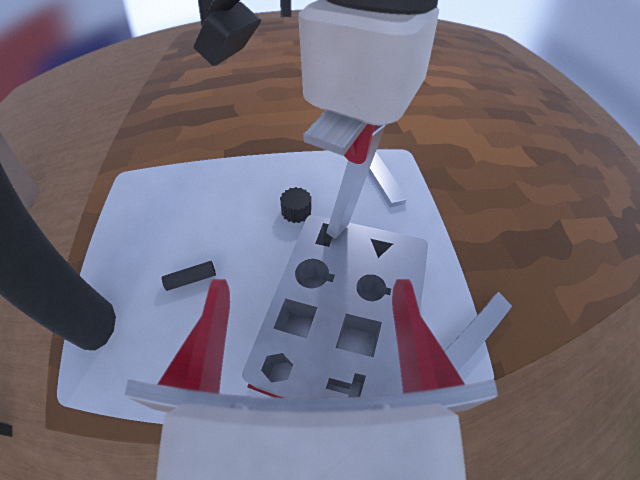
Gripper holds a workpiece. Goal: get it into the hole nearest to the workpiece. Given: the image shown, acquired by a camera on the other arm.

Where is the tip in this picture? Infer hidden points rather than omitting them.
(337, 229)
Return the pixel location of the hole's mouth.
(326, 234)
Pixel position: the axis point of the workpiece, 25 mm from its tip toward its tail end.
(343, 211)
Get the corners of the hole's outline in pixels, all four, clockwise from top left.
(322, 222), (336, 225), (329, 247), (315, 243)
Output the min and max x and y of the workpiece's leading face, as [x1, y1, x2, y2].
[327, 220, 346, 238]
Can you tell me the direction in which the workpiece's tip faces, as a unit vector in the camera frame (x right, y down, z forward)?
[-0.14, 0.57, 0.81]
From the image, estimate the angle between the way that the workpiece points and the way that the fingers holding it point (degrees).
11
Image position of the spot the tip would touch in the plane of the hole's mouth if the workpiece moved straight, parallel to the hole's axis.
(337, 231)
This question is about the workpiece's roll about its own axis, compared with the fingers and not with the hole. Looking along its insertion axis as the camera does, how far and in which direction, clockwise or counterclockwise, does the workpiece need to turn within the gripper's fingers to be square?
It needs to turn 8° counterclockwise in the fingers.
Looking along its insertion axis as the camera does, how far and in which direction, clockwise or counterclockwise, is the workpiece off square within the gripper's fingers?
It's 8° clockwise off square in the fingers.
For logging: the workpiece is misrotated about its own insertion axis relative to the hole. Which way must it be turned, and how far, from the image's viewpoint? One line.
counterclockwise 19 degrees
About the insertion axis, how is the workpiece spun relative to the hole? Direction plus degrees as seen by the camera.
CW 19°
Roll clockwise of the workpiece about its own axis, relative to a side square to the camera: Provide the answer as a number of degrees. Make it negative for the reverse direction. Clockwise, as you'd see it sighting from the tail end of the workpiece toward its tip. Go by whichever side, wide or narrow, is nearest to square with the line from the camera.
19
